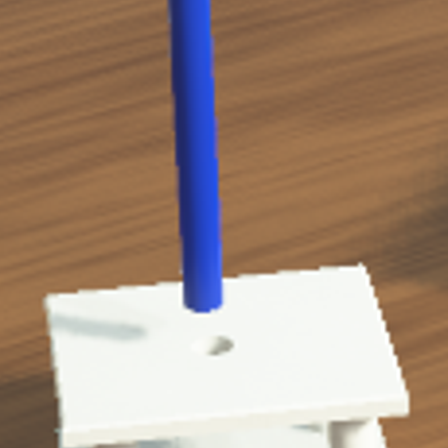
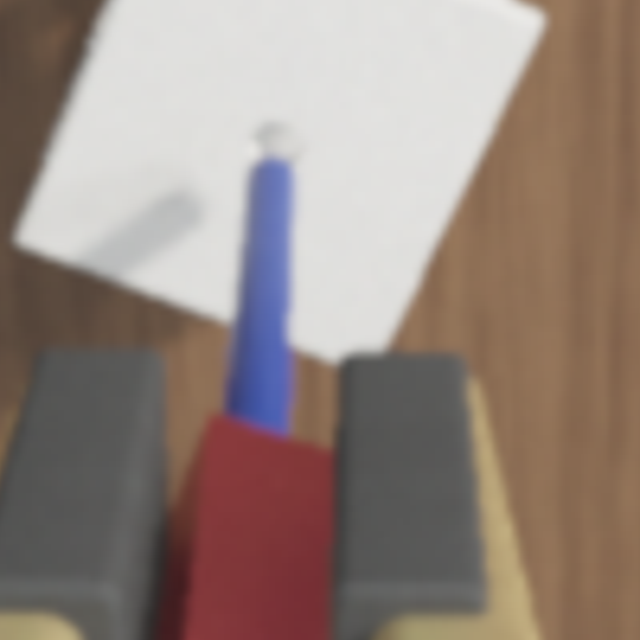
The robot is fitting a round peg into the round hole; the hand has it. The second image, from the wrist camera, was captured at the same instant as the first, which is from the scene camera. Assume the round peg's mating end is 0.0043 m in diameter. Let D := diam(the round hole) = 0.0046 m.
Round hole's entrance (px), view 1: (213, 345)
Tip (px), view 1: (203, 303)
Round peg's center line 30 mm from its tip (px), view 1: (190, 42)
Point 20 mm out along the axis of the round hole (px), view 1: (201, 175)
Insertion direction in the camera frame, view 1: [0.06, 0.87, 0.48]
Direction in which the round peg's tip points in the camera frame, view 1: [0.04, 0.87, 0.49]
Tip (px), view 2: (271, 179)
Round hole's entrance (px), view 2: (276, 145)
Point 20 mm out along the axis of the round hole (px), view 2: (264, 258)
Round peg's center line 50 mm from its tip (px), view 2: (246, 552)
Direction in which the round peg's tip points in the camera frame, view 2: [-0.03, -0.31, 0.95]
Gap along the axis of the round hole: 5 mm
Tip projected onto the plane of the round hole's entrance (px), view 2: (273, 152)
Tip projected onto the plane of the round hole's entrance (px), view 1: (206, 346)

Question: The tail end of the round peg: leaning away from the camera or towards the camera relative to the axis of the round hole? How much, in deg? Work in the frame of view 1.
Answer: Towards, 1°

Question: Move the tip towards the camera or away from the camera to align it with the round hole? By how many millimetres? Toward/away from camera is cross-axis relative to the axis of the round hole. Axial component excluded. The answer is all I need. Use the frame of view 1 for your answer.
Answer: 0 mm

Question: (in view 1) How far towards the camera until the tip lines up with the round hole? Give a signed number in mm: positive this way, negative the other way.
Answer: 0
